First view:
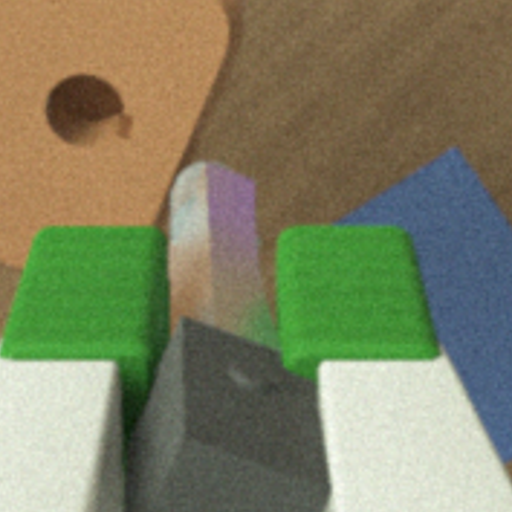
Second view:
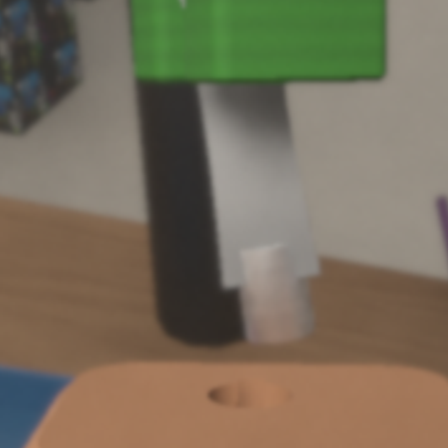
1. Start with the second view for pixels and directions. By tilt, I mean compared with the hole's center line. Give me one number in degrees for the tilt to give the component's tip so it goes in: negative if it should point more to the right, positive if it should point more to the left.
+9°

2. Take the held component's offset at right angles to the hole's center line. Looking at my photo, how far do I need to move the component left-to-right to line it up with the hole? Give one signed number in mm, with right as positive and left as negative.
-2.6 mm

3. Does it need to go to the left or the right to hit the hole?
left

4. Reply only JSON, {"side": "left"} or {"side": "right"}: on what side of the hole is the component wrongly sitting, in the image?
{"side": "right"}

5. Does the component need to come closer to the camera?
Yes.

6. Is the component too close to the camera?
No.

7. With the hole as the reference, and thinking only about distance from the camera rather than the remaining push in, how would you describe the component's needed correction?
Closer to the camera
